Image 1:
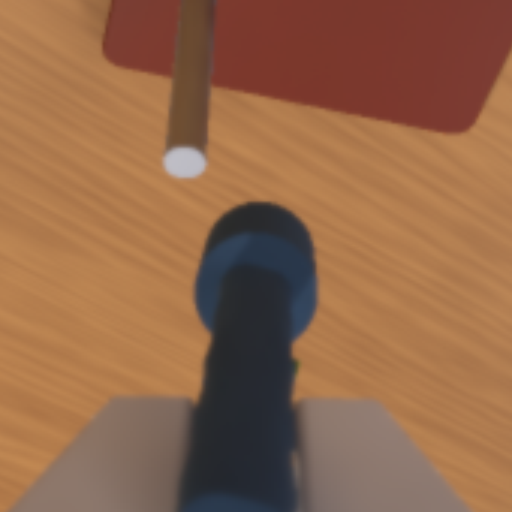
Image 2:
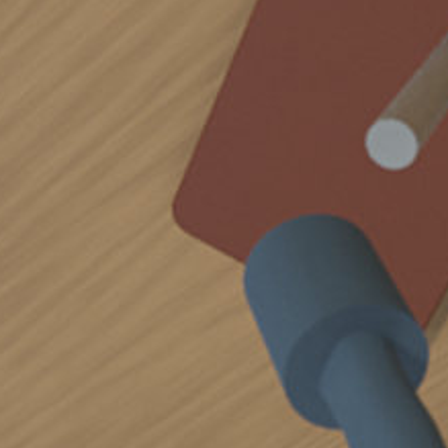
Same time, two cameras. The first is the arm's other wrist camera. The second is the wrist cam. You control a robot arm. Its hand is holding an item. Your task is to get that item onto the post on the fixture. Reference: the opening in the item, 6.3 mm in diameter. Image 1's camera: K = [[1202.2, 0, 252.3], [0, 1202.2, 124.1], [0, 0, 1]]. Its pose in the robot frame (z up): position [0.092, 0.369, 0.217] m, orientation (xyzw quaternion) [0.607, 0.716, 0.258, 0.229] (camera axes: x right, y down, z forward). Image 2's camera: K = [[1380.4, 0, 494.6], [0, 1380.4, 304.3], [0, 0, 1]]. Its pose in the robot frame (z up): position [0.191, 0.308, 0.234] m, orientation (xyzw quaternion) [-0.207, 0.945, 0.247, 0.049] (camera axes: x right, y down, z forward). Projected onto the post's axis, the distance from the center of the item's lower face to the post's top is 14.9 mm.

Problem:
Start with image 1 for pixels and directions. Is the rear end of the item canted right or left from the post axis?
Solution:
Left
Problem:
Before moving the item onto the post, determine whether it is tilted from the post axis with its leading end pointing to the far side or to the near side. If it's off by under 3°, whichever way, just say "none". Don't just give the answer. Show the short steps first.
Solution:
If it were straight, the item would be seen about 47° from end-on
It's seen about 14° from end-on
Its rear end leans 47 - 14 = 33° to the near side, so its leading end points to the far side
Final answer: Far side
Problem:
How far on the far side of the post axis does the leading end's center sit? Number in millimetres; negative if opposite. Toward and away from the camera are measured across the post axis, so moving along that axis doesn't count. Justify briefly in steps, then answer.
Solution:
Image 1: leading end at x=259, y=254, post at x=184, y=162
Image 2: leading end at x=309, y=272, post at x=391, y=144
Let g be the gap along the axis, d the offset away from image 1's camera, and s the offset to the right in image 1
s ≈ 11.1 mm
In image 1 it looks 11.6 mm out along the axis: 0.67 g + 0.74 d - 0.04 s = 11.6
In image 2 it looks 1.3 mm across the axis (right is positive): -0.94 d + 0.35 s = 1.3
Solving: g = 14.9 mm, d = 2.8 mm
Final answer: +2.8
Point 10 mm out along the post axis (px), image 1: x=180, y=211
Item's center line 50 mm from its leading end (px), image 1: x=248, y=383
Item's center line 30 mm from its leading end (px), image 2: x=389, y=433
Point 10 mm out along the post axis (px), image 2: x=367, y=176
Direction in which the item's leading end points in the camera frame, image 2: [-0.35, -0.52, 0.78]
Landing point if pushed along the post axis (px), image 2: x=348, y=219
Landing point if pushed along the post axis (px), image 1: x=260, y=180
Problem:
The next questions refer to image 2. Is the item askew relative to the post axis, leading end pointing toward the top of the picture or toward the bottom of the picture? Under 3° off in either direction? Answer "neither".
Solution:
Up
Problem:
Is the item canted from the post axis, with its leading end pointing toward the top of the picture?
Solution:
Yes
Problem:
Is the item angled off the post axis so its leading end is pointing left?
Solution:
Yes
